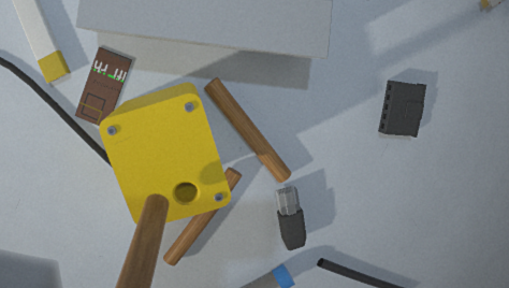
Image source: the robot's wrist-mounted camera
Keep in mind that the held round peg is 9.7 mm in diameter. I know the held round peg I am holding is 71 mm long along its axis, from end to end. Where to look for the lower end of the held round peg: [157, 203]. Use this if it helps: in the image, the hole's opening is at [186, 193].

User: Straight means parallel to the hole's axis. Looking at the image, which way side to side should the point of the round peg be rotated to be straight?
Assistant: Left

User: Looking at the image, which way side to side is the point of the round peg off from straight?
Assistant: Right

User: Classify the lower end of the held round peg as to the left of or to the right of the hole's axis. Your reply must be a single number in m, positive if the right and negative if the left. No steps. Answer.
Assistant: -0.012

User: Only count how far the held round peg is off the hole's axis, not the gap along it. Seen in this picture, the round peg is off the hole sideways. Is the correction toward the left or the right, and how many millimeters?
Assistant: Toward the right, 12 mm

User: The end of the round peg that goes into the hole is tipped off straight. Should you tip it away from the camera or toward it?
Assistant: away

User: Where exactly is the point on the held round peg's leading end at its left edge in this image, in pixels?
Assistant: [145, 202]

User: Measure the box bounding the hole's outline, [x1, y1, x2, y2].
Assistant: [174, 182, 197, 203]

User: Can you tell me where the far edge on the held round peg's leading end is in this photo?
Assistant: [156, 213]

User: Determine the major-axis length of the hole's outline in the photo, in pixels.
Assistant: 23 px

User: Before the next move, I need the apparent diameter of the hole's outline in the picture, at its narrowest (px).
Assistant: 21 px

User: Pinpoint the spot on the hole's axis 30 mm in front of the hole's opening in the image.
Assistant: [187, 227]

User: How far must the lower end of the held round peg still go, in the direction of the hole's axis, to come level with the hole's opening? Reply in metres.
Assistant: 0.011 m

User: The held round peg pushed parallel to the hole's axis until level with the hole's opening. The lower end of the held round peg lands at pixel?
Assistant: [158, 192]
